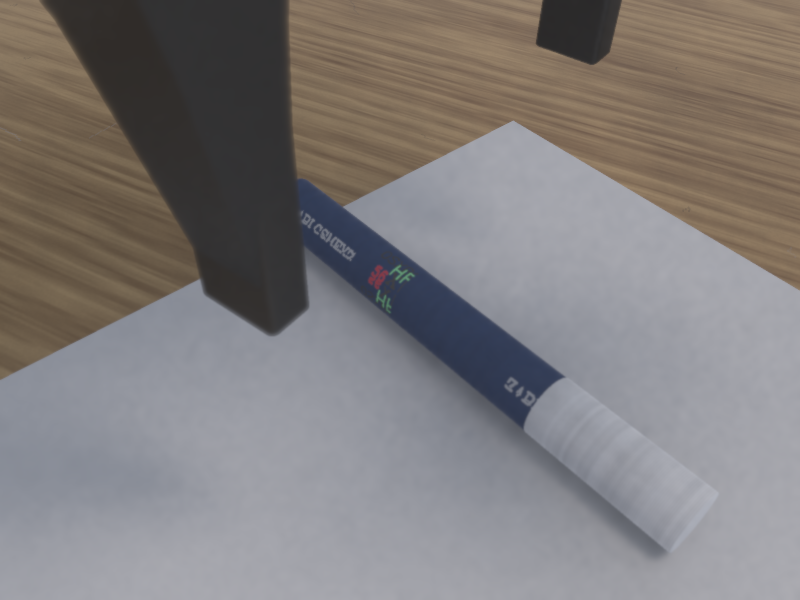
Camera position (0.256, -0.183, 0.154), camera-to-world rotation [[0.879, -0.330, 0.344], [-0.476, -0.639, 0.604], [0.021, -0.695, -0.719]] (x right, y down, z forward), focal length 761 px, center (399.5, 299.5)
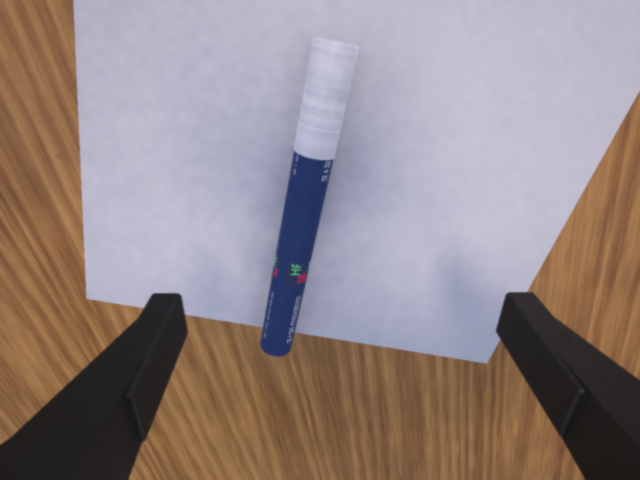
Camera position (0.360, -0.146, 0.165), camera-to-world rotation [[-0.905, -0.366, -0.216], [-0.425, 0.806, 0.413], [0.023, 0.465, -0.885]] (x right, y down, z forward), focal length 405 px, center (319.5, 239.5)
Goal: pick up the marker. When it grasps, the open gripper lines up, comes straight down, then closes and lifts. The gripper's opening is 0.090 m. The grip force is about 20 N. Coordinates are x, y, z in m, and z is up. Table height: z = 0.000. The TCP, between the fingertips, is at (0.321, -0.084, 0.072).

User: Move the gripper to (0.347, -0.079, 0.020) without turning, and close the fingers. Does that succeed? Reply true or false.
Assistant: false

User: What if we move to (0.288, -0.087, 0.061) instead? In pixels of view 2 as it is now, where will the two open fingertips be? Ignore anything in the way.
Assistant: (295, 321) and (570, 319)

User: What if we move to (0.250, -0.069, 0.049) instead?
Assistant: (369, 366) and (598, 364)

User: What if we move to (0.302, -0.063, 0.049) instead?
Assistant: (236, 333) and (480, 331)

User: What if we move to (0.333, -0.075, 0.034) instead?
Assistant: (172, 256) and (414, 255)

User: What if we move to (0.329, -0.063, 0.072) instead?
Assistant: (136, 356) and (434, 354)

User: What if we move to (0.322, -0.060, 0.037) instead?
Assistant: (187, 302) and (420, 301)

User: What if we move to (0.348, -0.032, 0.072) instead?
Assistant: (57, 405) and (336, 402)
